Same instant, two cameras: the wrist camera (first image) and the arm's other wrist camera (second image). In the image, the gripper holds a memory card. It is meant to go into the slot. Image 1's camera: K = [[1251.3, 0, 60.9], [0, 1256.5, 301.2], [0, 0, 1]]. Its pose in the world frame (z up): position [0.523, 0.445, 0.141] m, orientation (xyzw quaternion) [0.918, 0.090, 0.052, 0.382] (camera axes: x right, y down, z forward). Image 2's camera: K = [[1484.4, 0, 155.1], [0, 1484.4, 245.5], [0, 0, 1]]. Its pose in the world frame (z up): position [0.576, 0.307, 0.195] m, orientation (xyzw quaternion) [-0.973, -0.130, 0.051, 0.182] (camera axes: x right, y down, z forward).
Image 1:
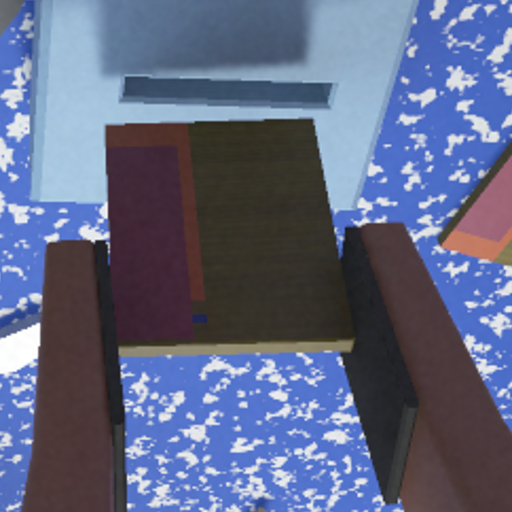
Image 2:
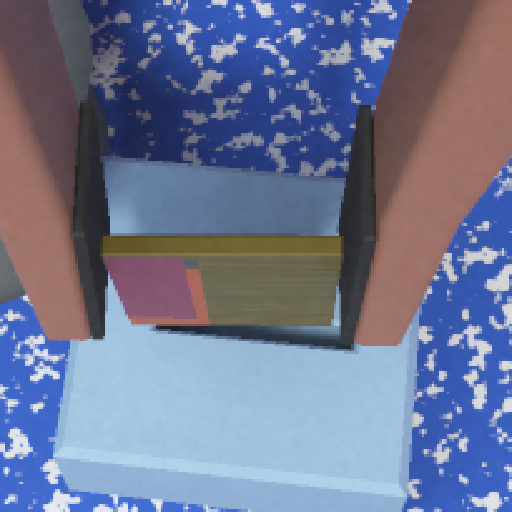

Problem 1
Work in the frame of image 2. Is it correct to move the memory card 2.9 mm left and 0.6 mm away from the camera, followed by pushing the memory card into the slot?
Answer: Not yet. That move goes the wrong way. Swing the memory card's back end 6° away from the camera, pivoting on its leading end. Twist it 6° clockwise, as seen from its back end. Move the memory card 2.9 mm right and 0.6 mm away from the camera. Then push it straight in.
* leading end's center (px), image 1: [208, 126]
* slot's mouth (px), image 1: [228, 92]
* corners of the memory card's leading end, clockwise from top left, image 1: [104, 123], [313, 116], [310, 130], [104, 136]
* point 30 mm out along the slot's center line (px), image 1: [263, 268]
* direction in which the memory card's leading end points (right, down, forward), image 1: [-0.01, -0.78, 0.63]
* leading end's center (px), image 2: [231, 317]
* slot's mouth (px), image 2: [255, 327]
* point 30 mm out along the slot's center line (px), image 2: [258, 236]
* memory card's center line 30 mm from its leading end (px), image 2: [221, 250]
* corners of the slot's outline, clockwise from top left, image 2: [157, 305], [357, 326], [355, 348], [154, 327]
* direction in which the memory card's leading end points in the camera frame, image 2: [0.08, 0.27, 0.96]
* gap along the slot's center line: 5.5 mm
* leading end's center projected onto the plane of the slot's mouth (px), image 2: [231, 331]
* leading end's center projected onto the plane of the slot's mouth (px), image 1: [203, 98]
